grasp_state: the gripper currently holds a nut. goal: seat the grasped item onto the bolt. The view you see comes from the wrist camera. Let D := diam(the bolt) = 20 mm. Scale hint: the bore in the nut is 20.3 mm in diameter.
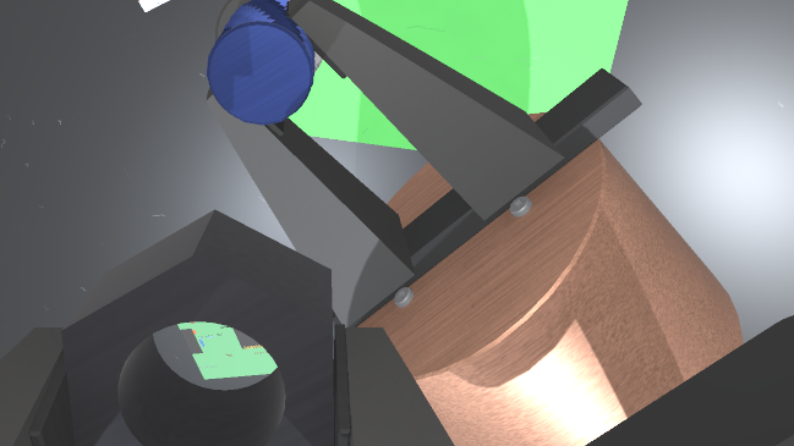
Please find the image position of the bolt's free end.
(260, 75)
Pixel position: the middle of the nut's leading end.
(222, 328)
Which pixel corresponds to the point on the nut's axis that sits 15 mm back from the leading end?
(204, 387)
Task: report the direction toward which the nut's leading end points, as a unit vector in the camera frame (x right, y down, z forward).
[-0.02, -0.26, 0.97]
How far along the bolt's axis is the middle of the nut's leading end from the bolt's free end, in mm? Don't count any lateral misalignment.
37 mm
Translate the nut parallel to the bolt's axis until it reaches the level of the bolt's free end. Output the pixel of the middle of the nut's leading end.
(247, 213)
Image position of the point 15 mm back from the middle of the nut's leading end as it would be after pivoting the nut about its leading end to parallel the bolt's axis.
(206, 401)
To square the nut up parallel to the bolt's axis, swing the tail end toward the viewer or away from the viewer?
away
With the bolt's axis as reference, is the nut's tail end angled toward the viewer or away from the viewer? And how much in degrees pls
toward, 7°
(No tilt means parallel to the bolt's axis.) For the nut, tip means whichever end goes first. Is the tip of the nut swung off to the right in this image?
Yes.
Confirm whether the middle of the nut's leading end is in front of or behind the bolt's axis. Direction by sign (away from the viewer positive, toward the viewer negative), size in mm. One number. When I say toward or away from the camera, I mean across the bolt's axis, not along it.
28
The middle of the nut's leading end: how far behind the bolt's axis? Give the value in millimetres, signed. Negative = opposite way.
28
